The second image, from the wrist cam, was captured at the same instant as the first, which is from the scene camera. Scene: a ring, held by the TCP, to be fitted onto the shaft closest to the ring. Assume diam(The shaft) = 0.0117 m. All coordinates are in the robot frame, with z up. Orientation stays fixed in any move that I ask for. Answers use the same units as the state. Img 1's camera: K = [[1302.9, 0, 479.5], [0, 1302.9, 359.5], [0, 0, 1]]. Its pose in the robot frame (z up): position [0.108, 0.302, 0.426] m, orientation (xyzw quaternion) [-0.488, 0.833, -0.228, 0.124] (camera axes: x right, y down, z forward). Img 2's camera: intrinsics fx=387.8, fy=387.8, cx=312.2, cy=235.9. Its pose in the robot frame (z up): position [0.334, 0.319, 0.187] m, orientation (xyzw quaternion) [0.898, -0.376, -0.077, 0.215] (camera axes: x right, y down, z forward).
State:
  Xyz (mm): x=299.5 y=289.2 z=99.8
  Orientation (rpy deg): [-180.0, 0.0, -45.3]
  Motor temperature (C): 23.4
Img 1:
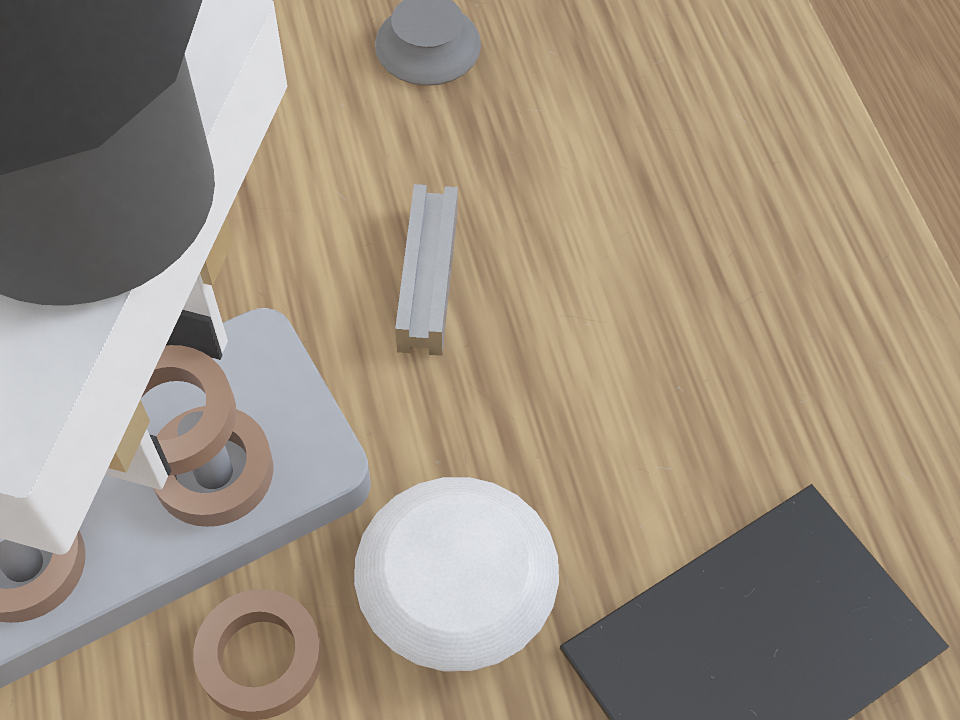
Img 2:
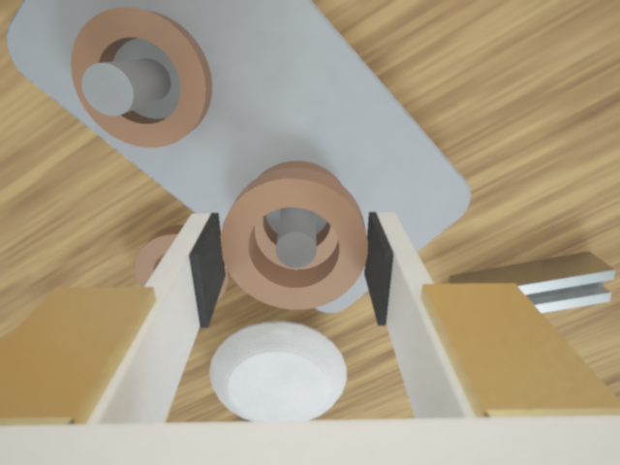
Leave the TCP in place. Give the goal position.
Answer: x=299.5 y=289.2 z=99.8
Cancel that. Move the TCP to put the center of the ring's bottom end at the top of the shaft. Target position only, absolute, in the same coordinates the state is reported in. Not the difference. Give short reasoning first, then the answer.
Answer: Now at x=299.5 y=289.2 z=99.8
Move by x=-5.2 y=-4.8 z=-3.6
x: 299.5 - 5.2 = 294.3
y: 289.2 - 4.8 = 284.4
z: 99.8 - 3.6 = 96.2
So: x=294.3 y=284.4 z=96.2
